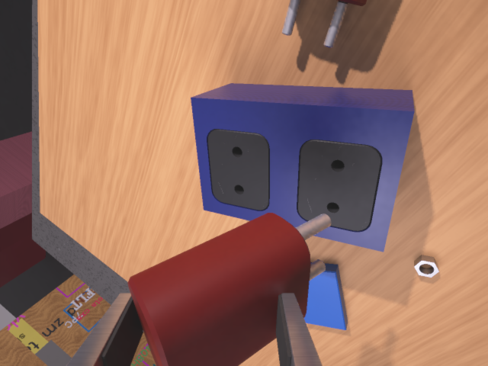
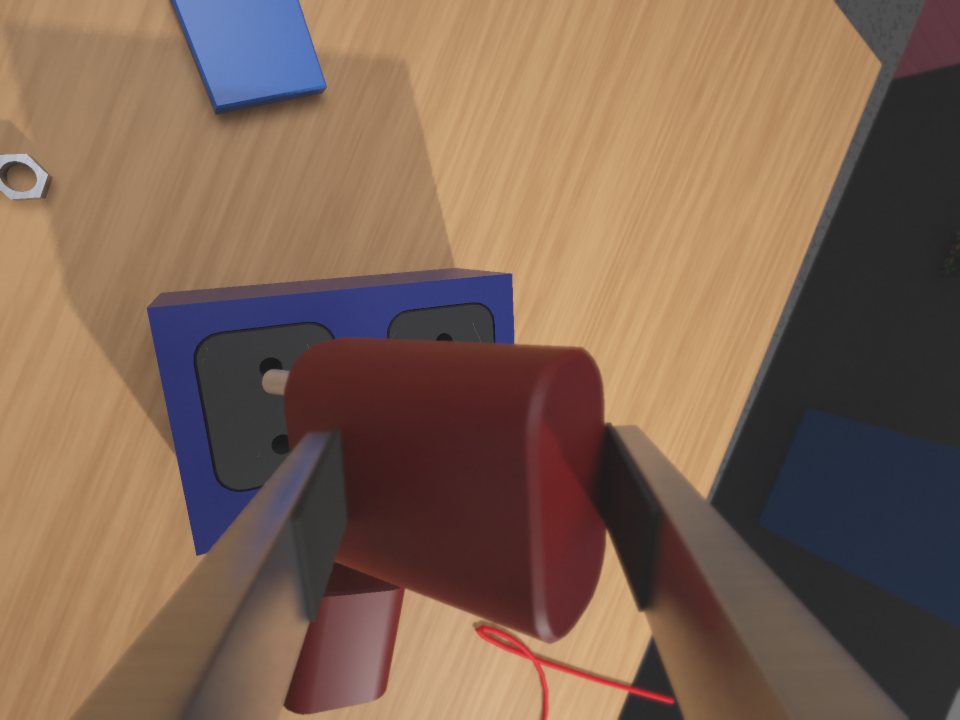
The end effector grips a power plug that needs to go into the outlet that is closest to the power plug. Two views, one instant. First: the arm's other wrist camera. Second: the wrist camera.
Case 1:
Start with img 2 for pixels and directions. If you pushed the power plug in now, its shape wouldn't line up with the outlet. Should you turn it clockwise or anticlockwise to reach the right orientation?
Turn it anticlockwise.

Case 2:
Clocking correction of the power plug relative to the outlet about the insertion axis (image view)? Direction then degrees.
CCW 2 deg

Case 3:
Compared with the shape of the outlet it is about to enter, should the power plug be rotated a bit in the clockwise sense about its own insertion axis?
No

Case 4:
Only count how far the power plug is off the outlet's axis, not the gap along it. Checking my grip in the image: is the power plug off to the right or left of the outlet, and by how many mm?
Left, 2 mm

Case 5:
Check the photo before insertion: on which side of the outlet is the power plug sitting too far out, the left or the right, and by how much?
The left, 2 mm

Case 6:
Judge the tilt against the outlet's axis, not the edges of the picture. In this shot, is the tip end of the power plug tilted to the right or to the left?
It's tilted to the left.

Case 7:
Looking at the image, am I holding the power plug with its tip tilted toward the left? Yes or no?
Yes

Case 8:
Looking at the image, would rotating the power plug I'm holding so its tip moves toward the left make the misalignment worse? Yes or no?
Yes

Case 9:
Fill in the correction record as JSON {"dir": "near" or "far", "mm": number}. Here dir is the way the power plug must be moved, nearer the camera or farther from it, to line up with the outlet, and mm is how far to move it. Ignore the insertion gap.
{"dir": "far", "mm": 5}

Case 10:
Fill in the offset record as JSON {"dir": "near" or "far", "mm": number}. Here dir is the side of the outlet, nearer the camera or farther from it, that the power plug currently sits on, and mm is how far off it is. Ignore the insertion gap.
{"dir": "near", "mm": 5}
